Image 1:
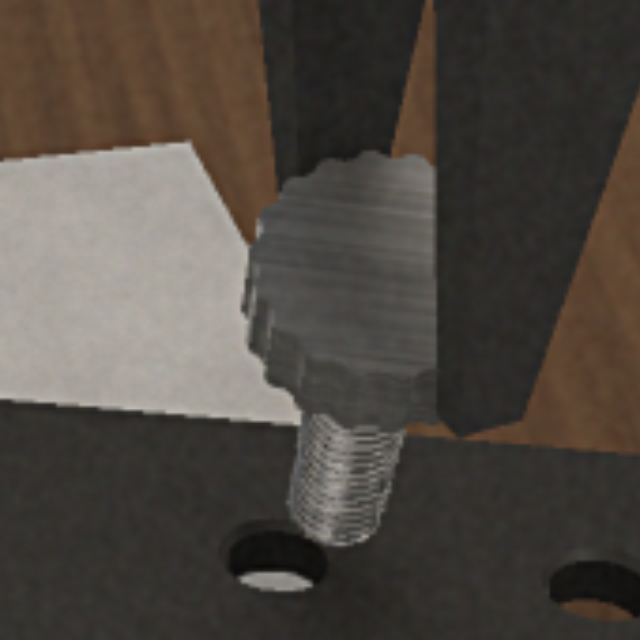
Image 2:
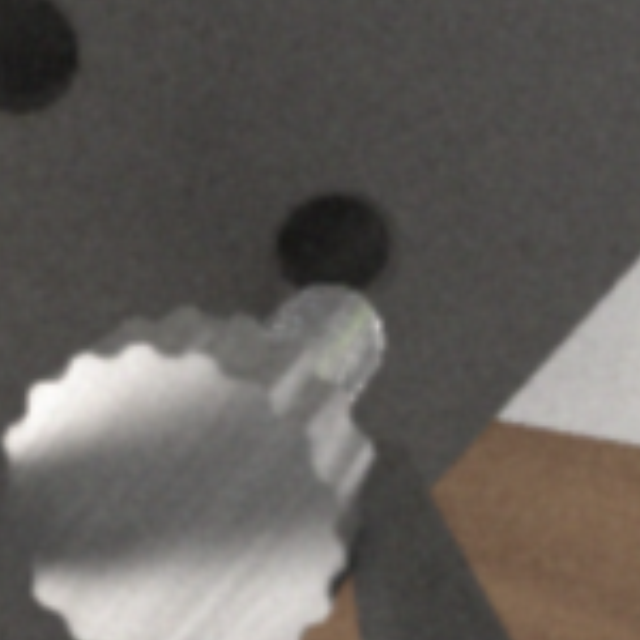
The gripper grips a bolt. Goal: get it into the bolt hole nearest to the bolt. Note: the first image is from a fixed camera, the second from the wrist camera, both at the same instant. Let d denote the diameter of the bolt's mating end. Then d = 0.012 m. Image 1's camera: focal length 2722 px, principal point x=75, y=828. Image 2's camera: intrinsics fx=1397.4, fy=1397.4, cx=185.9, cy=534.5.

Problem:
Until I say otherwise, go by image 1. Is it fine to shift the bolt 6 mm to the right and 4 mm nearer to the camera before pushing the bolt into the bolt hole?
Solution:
Not yet. That move goes the wrong way. Swing the bolt's tail end 3° to the left and 23° further from the camera, pivoting on its leading end. Move the bolt 6 mm to the left and 4 mm nearer to the camera. Then slide it straight in.
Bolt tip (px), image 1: x=335, y=506
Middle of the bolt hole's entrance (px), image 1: x=278, y=554
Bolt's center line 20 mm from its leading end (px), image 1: x=355, y=414
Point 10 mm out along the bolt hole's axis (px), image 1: x=284, y=485
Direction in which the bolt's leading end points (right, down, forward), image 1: [-0.02, 0.41, 0.91]
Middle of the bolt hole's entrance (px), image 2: x=333, y=253
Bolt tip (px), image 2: x=330, y=336
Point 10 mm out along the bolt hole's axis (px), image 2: x=343, y=296
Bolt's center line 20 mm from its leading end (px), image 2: x=274, y=399
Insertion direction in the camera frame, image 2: [-0.01, -0.60, 0.80]
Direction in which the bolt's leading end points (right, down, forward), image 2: [0.35, -0.42, 0.84]
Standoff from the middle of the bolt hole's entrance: 5 mm
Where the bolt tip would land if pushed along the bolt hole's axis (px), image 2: x=325, y=314
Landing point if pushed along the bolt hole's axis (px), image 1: x=332, y=541

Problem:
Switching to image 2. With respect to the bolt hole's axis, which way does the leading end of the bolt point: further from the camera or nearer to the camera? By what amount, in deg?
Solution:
15° further

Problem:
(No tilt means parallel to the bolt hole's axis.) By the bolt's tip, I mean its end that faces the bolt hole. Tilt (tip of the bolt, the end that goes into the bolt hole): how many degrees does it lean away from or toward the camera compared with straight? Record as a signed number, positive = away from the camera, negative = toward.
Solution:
15°
